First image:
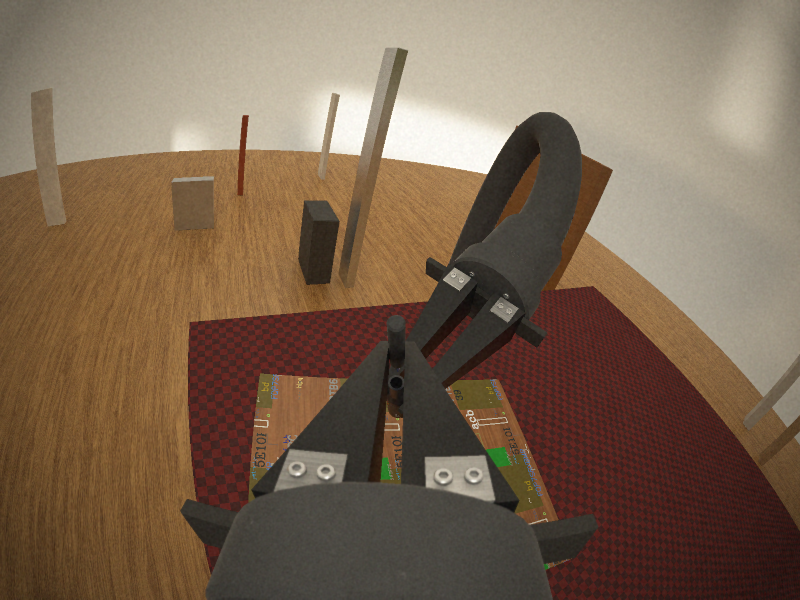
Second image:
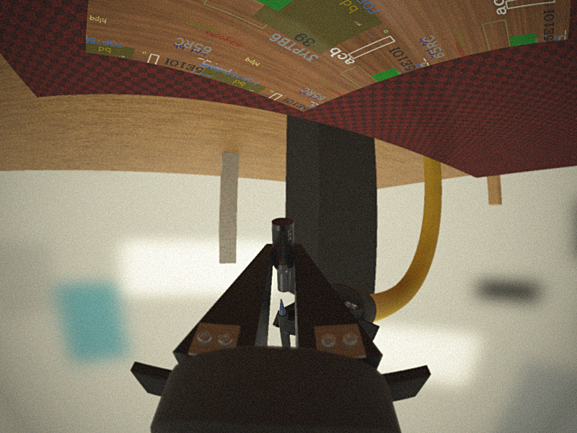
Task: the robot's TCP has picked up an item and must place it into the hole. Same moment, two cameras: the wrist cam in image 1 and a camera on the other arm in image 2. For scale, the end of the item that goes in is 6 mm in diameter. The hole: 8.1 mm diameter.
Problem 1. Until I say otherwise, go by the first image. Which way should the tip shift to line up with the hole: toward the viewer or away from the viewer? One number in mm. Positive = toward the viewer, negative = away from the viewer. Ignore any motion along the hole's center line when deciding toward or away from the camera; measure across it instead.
4.8

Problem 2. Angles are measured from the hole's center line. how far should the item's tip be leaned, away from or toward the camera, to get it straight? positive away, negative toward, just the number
-4.2°

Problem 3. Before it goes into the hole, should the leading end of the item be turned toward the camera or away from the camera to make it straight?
toward

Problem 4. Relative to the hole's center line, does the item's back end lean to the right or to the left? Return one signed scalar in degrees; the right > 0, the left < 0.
0.0

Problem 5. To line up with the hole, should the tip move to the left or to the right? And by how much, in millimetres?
1.2 mm left
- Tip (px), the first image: (397, 371)
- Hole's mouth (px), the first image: (396, 382)
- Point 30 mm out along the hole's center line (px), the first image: (395, 363)
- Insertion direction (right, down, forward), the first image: [0.01, 0.58, 0.82]
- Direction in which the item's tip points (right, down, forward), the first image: [0.01, 0.52, 0.86]
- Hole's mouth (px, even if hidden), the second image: (284, 288)
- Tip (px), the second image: (281, 299)
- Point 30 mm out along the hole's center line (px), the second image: (284, 314)
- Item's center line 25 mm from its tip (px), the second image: (283, 319)
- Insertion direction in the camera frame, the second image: [-0.01, -0.93, -0.36]
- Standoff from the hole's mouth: 7.8 mm
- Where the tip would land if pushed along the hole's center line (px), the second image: (280, 291)
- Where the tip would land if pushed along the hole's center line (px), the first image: (397, 375)
